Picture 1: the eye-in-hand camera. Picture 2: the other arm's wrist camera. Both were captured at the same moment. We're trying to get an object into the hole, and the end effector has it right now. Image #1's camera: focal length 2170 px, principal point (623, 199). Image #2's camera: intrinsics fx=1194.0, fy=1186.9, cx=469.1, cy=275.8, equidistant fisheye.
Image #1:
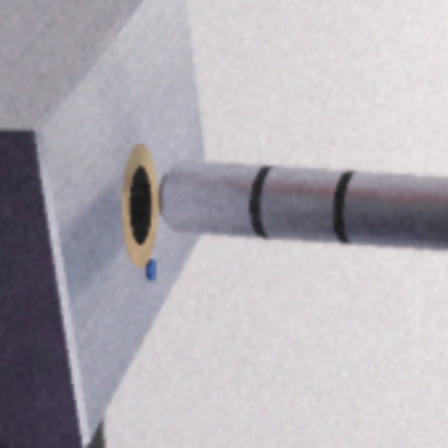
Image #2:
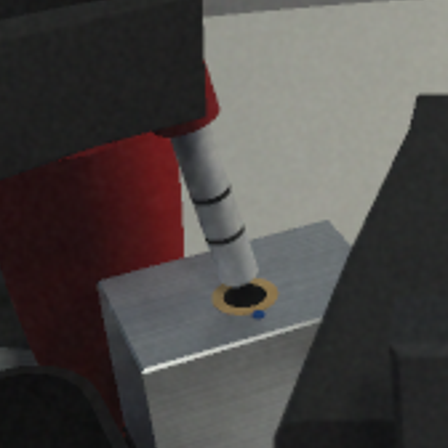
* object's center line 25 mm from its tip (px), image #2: (195, 146)
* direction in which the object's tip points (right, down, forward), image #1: [-0.97, -0.06, 0.25]
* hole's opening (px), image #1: (140, 205)
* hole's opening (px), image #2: (244, 295)
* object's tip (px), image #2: (240, 278)
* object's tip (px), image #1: (169, 195)
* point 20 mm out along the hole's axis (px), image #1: (367, 206)
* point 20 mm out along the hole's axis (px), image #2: (233, 186)
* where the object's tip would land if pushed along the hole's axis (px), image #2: (242, 292)

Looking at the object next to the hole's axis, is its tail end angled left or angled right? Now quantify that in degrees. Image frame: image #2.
left, 11°

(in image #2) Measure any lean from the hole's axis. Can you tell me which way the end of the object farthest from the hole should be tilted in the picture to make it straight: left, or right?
Right
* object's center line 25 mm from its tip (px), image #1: (441, 213)

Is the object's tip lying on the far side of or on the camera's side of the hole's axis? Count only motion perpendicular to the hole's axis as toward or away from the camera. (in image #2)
far side

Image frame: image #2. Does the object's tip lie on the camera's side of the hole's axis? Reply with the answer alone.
no
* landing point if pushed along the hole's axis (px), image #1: (138, 195)
